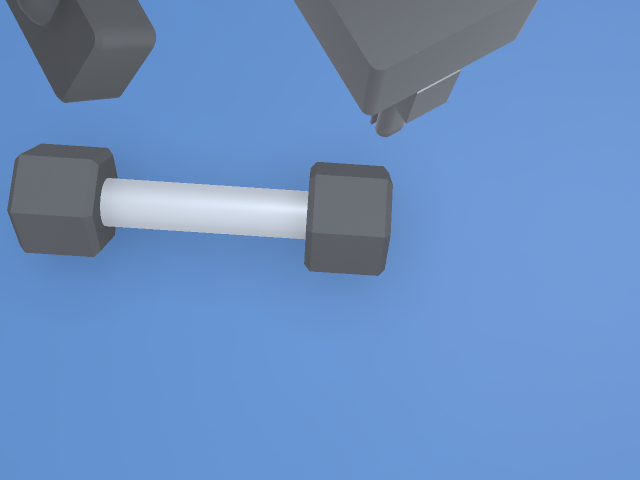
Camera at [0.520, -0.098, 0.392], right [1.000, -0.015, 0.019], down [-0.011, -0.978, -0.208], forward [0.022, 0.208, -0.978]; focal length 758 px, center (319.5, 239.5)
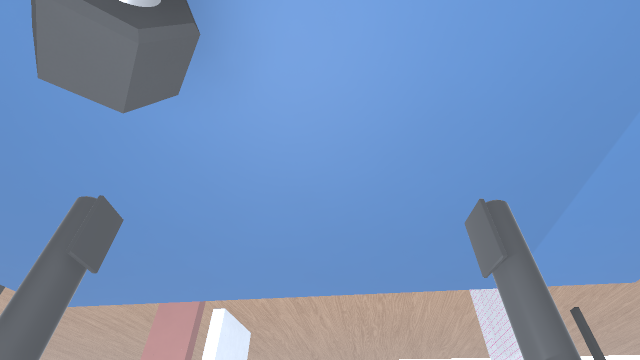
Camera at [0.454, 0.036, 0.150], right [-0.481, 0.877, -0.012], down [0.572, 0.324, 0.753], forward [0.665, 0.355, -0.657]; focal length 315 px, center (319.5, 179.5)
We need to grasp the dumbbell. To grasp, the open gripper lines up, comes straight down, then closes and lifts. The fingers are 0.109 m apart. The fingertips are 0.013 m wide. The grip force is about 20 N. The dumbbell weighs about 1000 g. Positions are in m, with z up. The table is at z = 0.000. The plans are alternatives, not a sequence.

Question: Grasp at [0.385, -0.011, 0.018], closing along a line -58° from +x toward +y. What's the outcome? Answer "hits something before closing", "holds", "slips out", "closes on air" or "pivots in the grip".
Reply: slips out

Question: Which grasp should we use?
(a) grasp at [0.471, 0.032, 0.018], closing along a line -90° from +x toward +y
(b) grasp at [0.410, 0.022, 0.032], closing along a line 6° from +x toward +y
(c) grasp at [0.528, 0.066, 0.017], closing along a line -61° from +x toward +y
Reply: (a)

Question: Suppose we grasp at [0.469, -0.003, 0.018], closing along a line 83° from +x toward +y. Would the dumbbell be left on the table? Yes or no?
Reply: No

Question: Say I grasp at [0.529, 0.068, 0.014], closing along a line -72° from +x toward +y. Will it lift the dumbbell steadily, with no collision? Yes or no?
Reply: No

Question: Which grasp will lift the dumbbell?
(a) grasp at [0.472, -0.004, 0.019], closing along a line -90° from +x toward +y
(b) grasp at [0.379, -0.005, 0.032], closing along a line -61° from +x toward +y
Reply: (a)

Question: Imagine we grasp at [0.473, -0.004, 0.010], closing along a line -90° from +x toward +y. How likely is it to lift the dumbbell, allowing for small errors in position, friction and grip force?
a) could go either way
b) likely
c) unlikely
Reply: b
